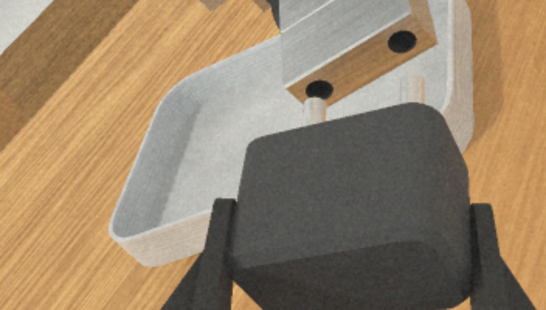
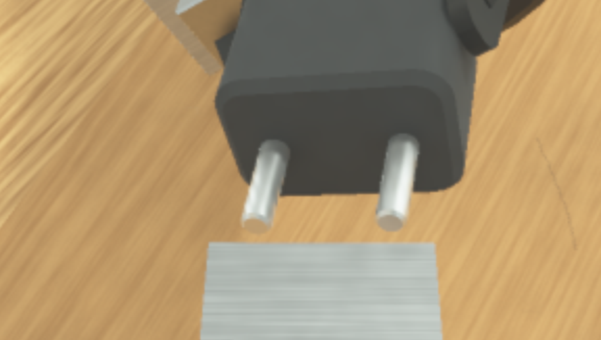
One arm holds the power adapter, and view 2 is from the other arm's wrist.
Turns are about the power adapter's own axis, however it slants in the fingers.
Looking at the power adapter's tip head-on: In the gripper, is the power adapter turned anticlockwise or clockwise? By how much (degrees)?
Clockwise, 23 deg
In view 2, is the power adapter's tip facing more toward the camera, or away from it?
Toward
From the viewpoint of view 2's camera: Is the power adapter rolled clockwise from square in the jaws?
Yes
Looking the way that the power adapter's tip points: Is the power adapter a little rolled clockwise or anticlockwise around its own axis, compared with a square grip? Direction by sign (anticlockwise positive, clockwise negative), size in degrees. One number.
23
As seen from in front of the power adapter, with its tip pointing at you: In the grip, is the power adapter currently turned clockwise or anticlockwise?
Clockwise
